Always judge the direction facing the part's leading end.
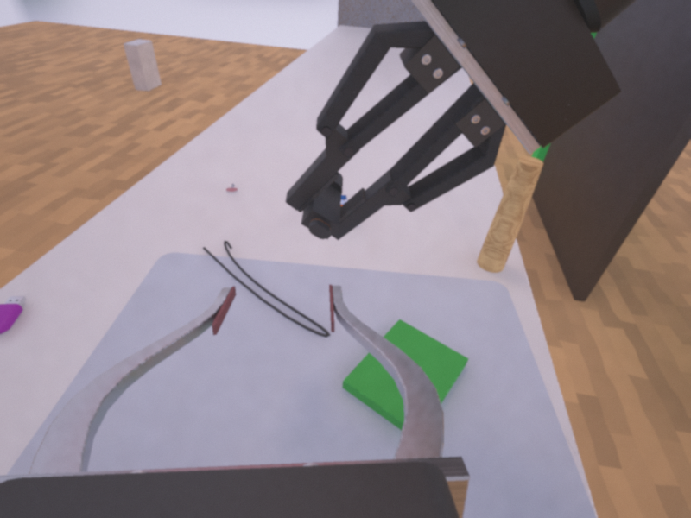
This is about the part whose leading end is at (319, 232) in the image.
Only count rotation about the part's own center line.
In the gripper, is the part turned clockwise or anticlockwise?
Anticlockwise
